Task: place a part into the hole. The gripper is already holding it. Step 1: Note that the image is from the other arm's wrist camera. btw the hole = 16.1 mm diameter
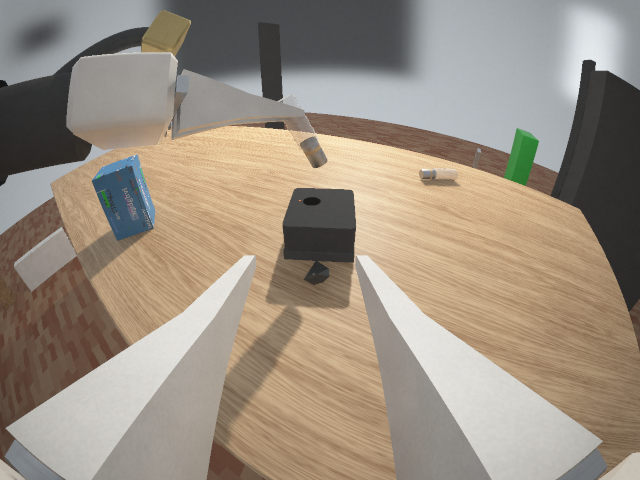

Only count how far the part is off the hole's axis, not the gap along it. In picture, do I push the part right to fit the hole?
No
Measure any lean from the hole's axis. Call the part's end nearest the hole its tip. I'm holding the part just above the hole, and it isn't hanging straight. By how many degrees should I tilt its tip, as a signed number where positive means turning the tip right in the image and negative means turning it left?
-26°
